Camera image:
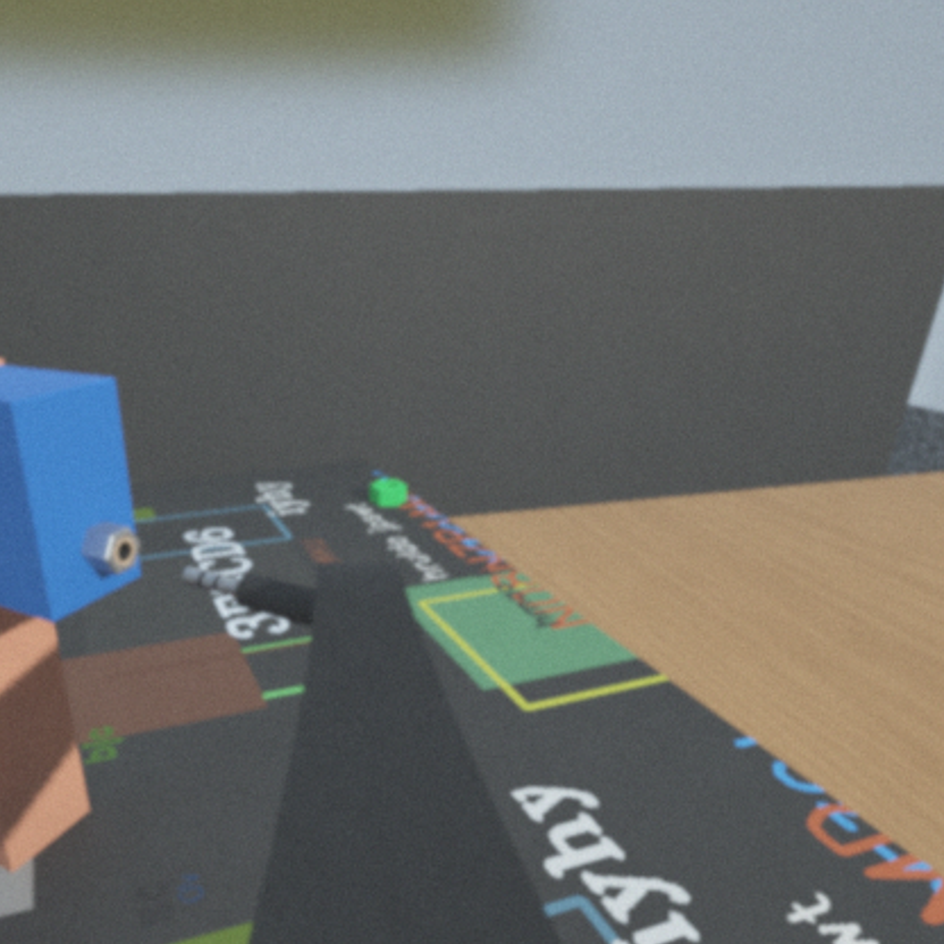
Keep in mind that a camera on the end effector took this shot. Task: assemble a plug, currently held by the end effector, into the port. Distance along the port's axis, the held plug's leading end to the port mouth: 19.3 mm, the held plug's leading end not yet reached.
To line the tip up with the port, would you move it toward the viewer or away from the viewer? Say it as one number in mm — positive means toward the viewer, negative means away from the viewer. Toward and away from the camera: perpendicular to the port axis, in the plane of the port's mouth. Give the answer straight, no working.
-3.0
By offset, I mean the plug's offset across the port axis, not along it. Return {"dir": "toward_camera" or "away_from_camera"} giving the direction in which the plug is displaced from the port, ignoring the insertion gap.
{"dir": "toward_camera"}
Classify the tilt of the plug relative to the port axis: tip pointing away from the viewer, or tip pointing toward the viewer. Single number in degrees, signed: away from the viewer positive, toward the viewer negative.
1
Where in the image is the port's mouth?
(124, 551)
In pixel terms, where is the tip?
(186, 574)
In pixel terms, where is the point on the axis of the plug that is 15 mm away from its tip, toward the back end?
(250, 591)
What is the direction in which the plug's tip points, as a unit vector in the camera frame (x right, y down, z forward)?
[-0.86, -0.22, 0.47]
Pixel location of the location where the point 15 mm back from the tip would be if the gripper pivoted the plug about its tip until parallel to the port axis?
(250, 590)
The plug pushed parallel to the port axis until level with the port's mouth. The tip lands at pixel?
(112, 555)
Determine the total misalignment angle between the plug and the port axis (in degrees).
1°
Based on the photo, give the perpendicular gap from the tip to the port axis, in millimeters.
3.4 mm
